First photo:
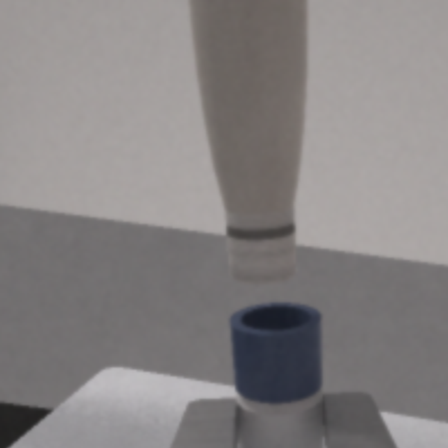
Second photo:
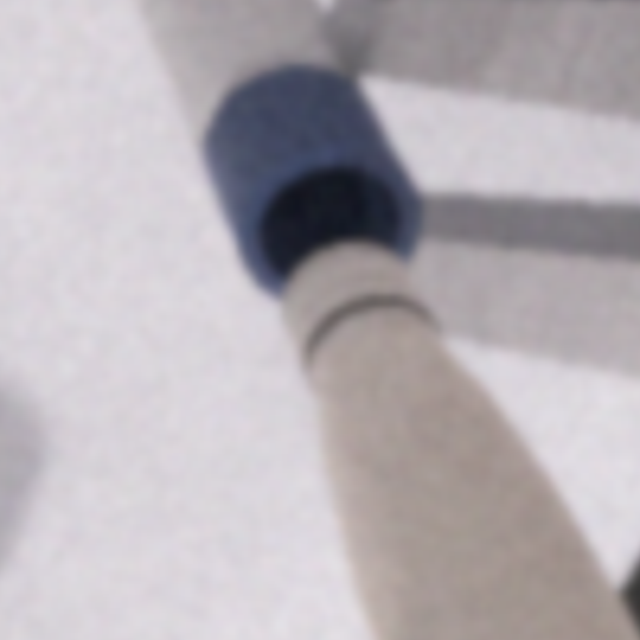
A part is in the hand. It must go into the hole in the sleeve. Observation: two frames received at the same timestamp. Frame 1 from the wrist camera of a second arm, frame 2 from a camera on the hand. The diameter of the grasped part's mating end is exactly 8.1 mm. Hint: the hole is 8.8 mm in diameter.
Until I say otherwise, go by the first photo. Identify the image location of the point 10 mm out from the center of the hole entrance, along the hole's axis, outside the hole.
(272, 238)

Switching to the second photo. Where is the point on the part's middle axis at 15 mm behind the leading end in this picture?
(420, 459)

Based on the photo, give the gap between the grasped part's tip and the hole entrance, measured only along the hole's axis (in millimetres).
5.5

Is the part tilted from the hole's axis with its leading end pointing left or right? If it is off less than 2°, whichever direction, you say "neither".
neither

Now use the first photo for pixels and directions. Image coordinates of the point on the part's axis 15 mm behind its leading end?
(256, 145)

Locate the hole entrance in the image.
(275, 317)

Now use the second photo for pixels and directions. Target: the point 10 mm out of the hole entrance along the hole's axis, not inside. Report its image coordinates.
(376, 326)

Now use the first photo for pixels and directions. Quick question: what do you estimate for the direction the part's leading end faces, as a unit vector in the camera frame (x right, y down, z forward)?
[0.03, 0.90, 0.43]

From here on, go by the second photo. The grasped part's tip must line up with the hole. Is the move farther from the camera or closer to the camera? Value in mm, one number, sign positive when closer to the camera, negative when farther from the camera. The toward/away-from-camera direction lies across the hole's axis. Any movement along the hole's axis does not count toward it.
+0.9

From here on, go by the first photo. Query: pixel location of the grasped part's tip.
(263, 275)

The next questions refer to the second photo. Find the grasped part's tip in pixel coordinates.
(347, 299)

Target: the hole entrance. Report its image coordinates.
(331, 229)

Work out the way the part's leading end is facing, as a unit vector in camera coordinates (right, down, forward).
[-0.36, -0.71, 0.61]

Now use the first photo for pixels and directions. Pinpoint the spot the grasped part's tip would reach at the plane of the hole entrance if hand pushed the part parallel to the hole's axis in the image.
(265, 317)

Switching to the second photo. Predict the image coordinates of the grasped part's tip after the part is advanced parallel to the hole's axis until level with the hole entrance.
(323, 246)

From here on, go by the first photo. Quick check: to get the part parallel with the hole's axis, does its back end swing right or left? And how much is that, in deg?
0°

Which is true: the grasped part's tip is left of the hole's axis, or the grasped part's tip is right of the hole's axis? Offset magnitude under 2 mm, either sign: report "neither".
neither

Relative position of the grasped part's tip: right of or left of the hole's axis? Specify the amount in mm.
1.3 mm left
